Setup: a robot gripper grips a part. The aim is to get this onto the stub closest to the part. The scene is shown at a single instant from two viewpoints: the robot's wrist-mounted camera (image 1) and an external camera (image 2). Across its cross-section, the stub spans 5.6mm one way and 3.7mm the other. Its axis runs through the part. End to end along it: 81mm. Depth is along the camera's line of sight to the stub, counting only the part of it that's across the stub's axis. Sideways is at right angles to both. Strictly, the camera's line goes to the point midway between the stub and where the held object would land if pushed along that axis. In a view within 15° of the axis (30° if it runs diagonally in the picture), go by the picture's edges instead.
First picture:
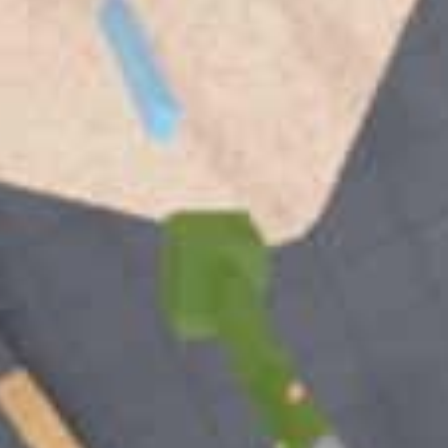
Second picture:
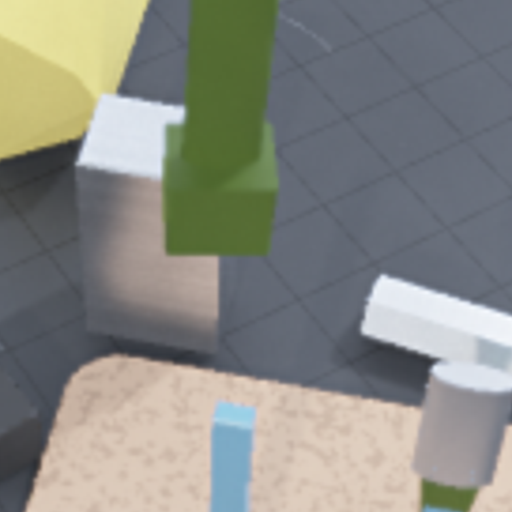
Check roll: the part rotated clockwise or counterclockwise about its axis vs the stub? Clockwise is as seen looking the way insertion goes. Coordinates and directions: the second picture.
counterclockwise

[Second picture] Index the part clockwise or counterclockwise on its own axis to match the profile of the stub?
clockwise

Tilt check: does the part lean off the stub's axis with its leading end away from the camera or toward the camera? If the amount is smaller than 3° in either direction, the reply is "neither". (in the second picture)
neither

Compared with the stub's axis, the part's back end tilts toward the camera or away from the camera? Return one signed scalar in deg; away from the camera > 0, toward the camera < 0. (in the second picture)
-1

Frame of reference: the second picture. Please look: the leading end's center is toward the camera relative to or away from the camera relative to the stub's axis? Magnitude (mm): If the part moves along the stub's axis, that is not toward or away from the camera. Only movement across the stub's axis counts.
away, 0.7 mm

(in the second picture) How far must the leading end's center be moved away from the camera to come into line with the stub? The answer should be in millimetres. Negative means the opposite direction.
-0.7
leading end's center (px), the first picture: (203, 254)
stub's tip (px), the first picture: (165, 126)
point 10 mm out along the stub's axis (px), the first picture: (176, 150)
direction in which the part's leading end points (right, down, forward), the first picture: [-0.04, -0.48, 0.87]
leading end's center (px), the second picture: (214, 223)
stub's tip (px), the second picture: (234, 412)
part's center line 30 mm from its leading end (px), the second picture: (231, 38)
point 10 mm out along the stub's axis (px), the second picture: (235, 370)
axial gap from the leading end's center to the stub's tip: 38.6 mm
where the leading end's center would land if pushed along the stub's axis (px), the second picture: (210, 407)
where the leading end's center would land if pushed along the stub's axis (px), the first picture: (157, 146)

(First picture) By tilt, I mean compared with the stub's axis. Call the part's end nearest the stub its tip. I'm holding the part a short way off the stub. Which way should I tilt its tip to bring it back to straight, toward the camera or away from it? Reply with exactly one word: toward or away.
toward

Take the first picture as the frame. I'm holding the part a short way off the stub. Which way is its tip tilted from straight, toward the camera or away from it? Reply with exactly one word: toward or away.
away

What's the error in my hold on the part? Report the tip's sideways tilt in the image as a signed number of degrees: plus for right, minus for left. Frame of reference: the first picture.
-2°

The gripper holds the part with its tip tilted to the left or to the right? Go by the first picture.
The tip is tilted to the left.

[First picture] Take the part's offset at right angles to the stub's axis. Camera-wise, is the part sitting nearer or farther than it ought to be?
farther

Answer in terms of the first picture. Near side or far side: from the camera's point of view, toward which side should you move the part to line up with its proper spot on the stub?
Near side
